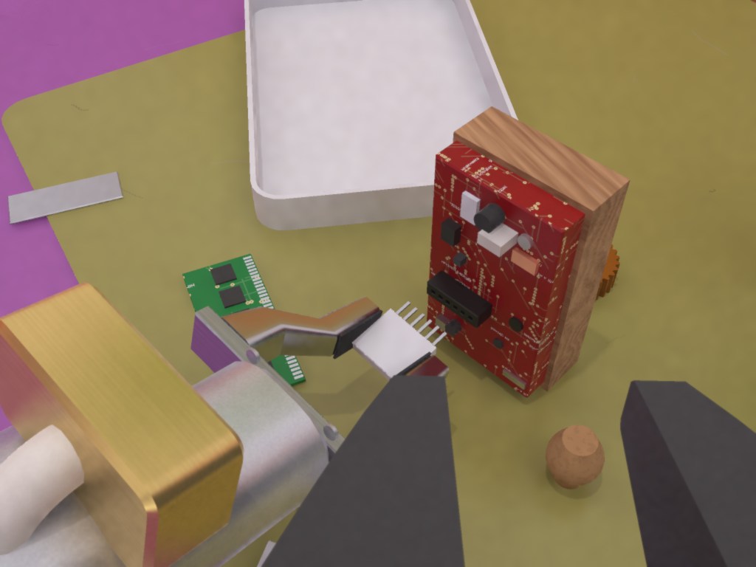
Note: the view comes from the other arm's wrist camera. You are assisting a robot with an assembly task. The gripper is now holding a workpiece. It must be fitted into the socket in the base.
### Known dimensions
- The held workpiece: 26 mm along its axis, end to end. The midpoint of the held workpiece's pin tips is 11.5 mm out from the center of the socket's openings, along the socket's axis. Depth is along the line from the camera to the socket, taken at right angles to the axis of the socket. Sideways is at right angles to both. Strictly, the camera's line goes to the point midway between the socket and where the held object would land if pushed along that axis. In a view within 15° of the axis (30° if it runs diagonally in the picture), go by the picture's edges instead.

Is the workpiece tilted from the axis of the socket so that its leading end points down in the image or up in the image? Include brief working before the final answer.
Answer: Leading end at [427, 317]
20 mm back along its center line: [387, 354]
If it were straight, that would be at [387, 350]
The difference has a component of 2.8 px down in the image
At about 2.94 px/mm, that's 2.8 / 2.94 = 1.0 mm
Its rear end leans asin(1.0 / 20) = 3° that way, so its leading end points up in the image
Answer: up
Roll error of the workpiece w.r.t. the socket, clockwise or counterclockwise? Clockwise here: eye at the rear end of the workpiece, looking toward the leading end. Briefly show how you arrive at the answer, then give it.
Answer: Across its leading end, its midline runs from [408, 301] to [446, 334]
Matched to the socket, that would run from [408, 303] to [446, 332]
So it's rolled about 7° clockwise
Answer: clockwise
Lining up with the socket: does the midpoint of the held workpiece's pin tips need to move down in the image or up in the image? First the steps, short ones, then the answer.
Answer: Leading end at [427, 317], socket at [451, 305]
Gap along the axis ≈ 11.5 mm
Pushed straight in, it lands at [449, 300]
Its miss has a component of 5.3 px up in the image
Scale that way ≈ 2.8 px/mm
Offset = 5.3 / 2.8 = 1.9 mm
Answer: down
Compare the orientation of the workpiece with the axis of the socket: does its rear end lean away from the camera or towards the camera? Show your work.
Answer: If it were straight, the workpiece would be seen about 61° from end-on
It's seen about 68° from end-on
Its rear end leans 68 - 61 = 7° away from the camera, so its leading end points towards the camera
Answer: away
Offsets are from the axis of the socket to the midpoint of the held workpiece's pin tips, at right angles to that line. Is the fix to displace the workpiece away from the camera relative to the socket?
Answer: Yes
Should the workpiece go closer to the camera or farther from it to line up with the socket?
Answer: Farther
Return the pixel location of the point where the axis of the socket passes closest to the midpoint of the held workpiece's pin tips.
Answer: [429, 322]
